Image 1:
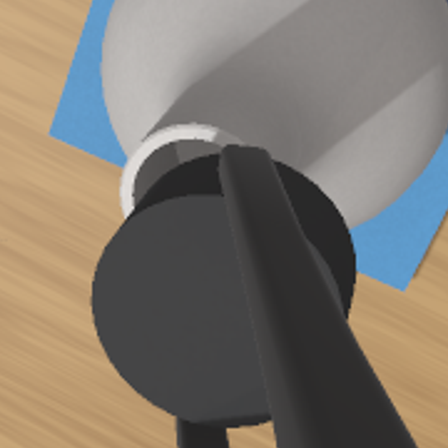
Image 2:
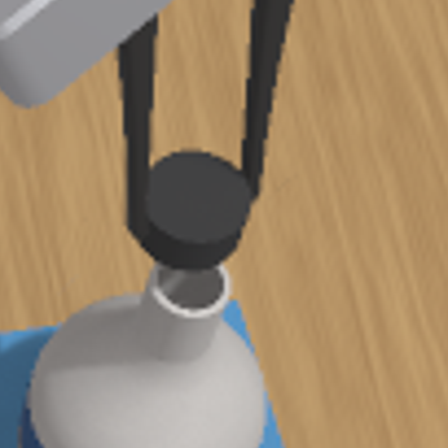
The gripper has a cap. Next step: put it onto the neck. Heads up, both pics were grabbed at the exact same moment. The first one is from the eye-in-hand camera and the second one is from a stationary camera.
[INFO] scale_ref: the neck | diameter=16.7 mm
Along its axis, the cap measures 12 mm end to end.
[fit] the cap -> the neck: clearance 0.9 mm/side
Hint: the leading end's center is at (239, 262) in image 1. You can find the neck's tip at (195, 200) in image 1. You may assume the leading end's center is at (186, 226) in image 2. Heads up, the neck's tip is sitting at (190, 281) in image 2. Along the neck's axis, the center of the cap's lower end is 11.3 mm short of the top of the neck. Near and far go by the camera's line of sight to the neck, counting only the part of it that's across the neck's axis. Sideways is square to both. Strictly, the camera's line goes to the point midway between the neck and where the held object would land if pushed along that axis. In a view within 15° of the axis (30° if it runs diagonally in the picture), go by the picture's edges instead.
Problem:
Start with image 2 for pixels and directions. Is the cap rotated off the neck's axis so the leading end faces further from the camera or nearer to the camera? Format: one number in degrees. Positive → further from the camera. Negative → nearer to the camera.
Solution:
1
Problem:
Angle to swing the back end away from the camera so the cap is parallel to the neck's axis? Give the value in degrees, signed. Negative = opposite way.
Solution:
1
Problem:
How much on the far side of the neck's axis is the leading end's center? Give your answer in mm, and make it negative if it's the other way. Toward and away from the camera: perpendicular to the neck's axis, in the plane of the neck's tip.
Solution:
5.2
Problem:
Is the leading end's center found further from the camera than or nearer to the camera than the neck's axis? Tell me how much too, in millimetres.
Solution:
5.2 mm further
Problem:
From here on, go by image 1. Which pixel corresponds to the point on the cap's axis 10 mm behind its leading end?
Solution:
(217, 307)
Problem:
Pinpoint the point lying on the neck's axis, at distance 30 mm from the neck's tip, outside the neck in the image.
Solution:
(113, 333)
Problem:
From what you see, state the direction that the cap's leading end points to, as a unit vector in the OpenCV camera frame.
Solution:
[0.27, -0.35, 0.90]
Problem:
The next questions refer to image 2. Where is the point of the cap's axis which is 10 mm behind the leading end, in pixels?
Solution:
(194, 200)
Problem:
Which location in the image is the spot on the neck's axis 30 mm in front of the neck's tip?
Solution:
(218, 204)
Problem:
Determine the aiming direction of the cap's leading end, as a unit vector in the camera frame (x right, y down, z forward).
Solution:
[0.03, 0.48, 0.88]
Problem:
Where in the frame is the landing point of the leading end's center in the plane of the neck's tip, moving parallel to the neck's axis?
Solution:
(176, 254)
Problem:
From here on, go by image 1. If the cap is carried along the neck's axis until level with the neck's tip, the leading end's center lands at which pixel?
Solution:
(259, 217)
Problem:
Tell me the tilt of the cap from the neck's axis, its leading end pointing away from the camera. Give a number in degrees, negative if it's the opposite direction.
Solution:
1
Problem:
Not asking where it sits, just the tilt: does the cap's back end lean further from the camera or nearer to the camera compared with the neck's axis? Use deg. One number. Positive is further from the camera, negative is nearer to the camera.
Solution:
-1
